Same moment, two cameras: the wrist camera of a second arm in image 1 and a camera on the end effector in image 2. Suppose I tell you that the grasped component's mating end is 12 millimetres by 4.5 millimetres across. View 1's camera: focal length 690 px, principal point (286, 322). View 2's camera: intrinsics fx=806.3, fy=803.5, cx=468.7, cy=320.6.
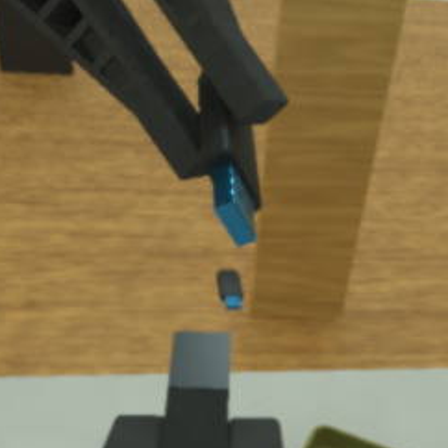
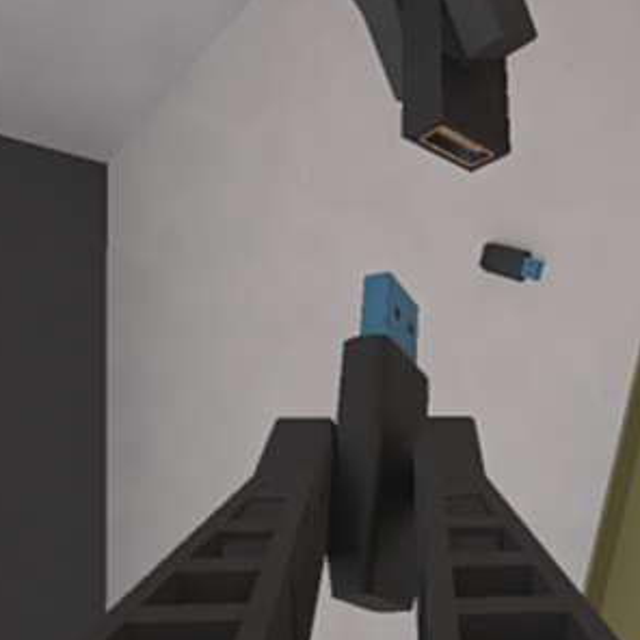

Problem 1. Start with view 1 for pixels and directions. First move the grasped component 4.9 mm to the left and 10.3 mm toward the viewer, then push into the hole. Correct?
No. That move goes the wrong way. Tilt the grasped component's back end 5° to the right and 7° away from the viewer, pivoting on its leading end. Roll it 25° anticlockwise, as seen from its back end. Shift the grasped component 4.9 mm to the left and 10.3 mm away from the viewer. Then guide it straight in.
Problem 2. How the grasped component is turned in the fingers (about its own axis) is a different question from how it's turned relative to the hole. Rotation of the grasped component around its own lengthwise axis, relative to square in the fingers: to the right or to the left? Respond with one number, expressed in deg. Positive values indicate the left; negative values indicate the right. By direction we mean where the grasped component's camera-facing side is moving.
-22
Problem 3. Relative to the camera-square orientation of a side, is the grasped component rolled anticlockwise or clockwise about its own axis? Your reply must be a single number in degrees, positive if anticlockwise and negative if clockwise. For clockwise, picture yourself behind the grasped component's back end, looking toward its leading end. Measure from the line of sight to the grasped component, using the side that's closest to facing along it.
-20
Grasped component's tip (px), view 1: (236, 226)
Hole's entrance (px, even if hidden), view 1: (203, 363)
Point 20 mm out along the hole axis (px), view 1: (208, 290)
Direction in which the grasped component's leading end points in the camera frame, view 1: [0.10, 0.79, -0.61]
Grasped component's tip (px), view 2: (392, 291)
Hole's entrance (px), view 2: (457, 147)
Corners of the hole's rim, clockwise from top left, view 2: (421, 139), (442, 127), (492, 154), (471, 165)
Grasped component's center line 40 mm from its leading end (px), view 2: (377, 547)
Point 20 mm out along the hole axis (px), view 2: (459, 252)
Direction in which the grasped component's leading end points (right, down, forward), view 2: [0.01, -0.88, 0.47]
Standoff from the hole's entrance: 28.2 mm
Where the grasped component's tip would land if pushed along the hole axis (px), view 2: (393, 136)
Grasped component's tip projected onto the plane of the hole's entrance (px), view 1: (232, 324)
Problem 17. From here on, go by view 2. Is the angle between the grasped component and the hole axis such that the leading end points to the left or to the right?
Right
